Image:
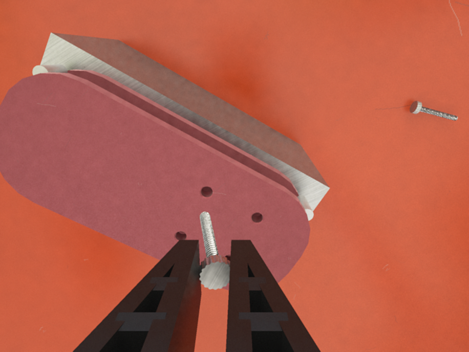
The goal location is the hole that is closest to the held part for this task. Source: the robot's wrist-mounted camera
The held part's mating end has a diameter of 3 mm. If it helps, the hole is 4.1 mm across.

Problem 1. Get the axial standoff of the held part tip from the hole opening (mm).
18 mm

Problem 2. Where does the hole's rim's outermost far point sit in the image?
[205, 197]

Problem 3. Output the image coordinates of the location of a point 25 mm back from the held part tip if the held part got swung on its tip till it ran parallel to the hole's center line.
[193, 271]

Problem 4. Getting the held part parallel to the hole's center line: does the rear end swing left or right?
left

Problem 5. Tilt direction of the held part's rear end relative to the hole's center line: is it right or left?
right

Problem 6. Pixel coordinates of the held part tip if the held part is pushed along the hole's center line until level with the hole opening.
[209, 191]

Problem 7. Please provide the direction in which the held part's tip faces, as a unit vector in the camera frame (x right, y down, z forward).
[-0.19, -0.35, 0.92]

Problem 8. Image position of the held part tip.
[204, 215]

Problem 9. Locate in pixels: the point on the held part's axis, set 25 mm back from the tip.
[215, 270]

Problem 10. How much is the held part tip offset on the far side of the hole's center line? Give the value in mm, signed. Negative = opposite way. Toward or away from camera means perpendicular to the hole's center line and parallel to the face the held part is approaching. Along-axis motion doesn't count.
-1

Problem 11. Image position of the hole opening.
[206, 192]
